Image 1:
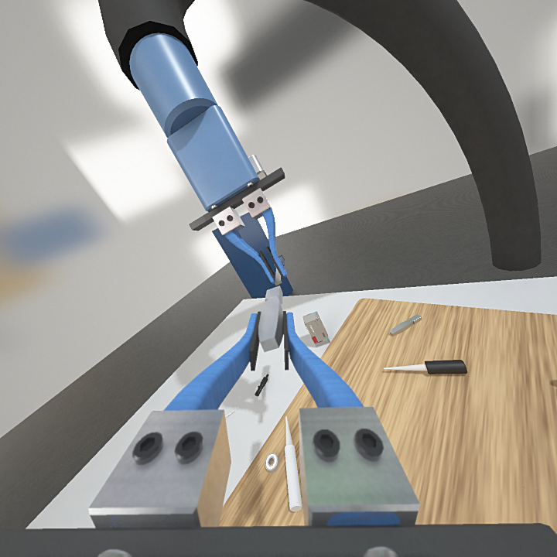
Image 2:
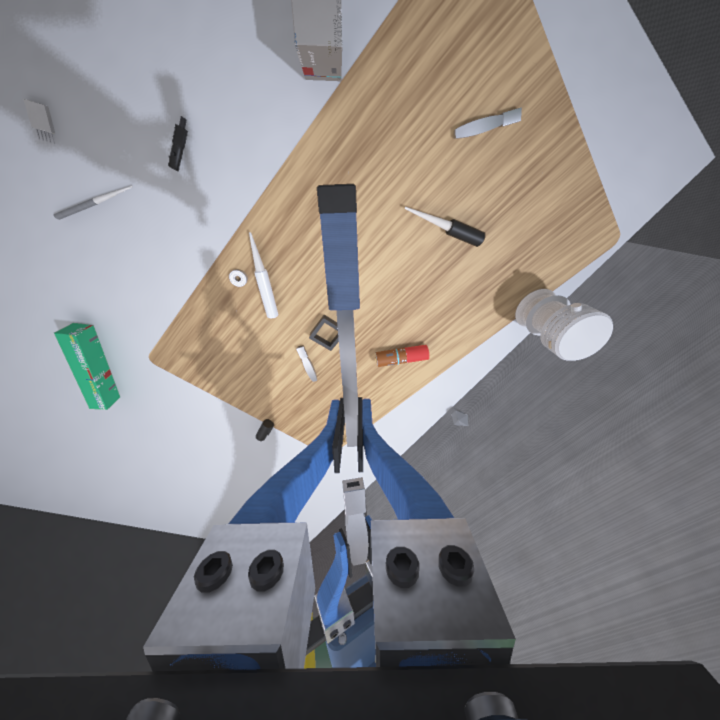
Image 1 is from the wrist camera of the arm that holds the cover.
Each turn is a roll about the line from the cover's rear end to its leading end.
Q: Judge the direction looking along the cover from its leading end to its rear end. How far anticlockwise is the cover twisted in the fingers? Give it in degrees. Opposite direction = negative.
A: -19
